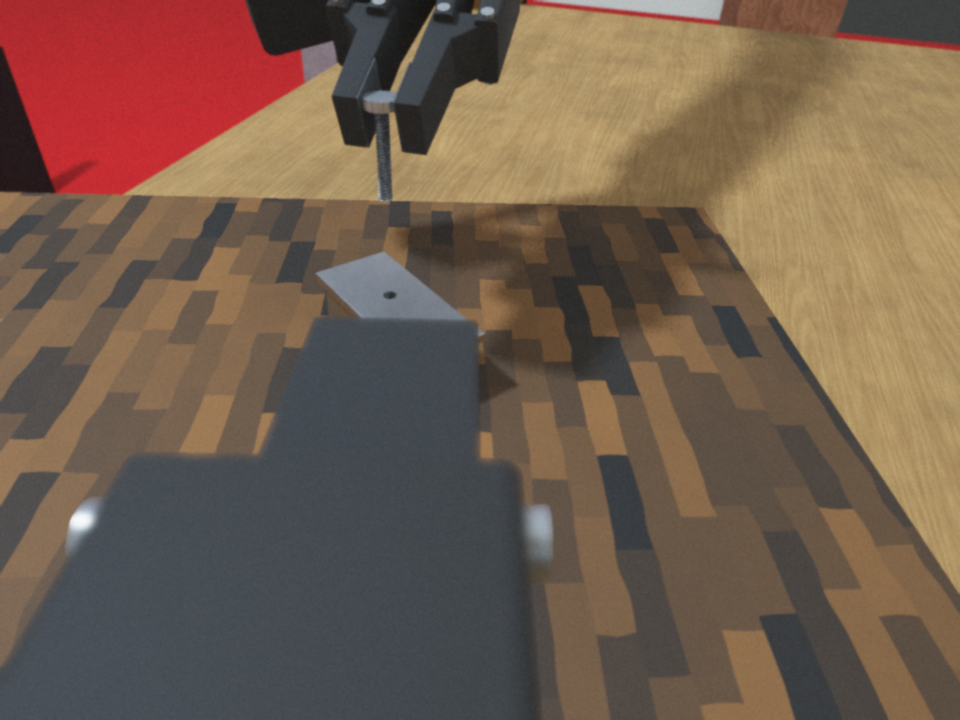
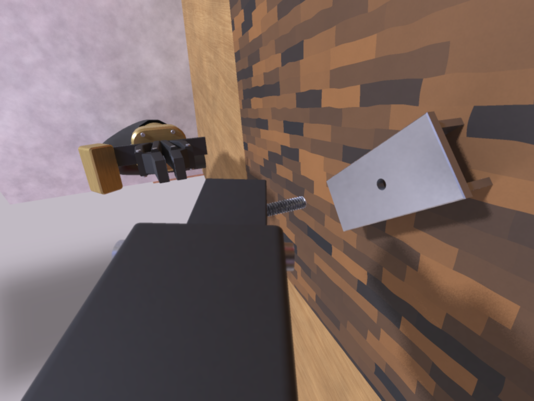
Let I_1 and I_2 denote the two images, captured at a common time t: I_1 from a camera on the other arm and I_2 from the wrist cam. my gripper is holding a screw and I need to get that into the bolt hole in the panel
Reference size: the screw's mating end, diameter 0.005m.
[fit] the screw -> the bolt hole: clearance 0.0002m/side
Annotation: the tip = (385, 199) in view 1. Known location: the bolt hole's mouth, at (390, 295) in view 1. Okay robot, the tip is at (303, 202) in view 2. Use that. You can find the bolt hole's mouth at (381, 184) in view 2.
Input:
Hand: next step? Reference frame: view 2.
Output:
It's lined up and straight, so slide it straight in.
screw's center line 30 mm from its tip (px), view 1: (381, 112)
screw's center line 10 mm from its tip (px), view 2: (280, 207)
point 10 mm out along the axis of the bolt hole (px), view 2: (363, 188)
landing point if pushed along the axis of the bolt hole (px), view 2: (381, 184)
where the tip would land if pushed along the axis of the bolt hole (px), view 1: (389, 295)
